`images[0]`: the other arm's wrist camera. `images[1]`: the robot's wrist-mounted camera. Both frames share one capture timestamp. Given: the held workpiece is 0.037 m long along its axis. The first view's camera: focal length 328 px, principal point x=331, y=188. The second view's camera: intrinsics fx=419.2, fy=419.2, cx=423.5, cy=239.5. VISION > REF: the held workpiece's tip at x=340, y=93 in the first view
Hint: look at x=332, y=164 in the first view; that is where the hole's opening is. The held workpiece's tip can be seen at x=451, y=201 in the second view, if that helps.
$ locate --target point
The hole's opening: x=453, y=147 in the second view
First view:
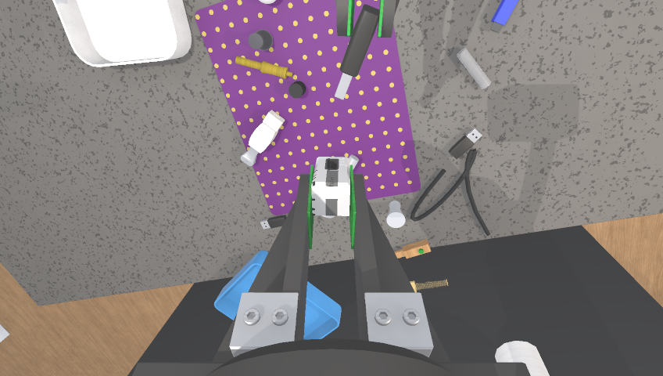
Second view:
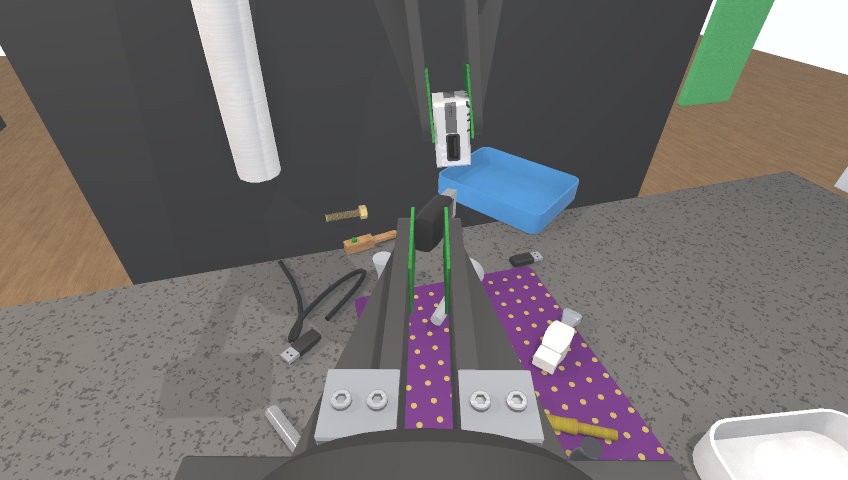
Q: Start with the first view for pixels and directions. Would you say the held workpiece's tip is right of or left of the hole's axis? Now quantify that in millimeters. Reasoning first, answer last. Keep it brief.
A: Tip at x=340, y=93, hole at x=332, y=164
Gap along the axis ≈ 31.5 mm
Pushed straight in, it lands at x=339, y=156
Its miss has a component of 7.0 px right
Scale that way ≈ 2.0 px/mm
Offset = 7.0 / 2.0 = 3.5 mm
Answer: 3.5 mm right

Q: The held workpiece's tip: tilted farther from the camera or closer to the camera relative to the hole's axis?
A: Farther

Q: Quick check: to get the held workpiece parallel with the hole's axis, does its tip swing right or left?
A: Right

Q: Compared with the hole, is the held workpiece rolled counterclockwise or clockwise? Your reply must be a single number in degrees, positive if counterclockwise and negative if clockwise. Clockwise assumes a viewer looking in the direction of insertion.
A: -5

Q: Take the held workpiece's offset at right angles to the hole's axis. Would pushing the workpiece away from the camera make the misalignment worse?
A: Yes

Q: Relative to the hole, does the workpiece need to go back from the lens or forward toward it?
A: Forward toward the lens, 10.5 mm.

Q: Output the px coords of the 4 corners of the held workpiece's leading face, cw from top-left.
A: x=337, y=86, x=346, y=90, x=343, y=100, x=334, y=96

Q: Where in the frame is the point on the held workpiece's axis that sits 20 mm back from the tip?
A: x=355, y=52

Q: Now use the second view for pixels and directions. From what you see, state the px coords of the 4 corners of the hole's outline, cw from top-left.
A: x=447, y=136, x=457, y=135, x=458, y=158, x=449, y=159

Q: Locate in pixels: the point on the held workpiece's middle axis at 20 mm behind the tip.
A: x=437, y=218

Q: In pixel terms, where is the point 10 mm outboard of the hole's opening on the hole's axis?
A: x=454, y=157

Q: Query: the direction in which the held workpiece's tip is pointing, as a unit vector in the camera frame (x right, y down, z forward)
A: [0.33, -0.40, 0.85]

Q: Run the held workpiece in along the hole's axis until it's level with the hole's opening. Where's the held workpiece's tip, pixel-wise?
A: x=447, y=167

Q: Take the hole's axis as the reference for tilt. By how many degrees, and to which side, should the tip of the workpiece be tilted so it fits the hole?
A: 18° to the left

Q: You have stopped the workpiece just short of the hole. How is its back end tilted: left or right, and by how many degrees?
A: Left, 18°
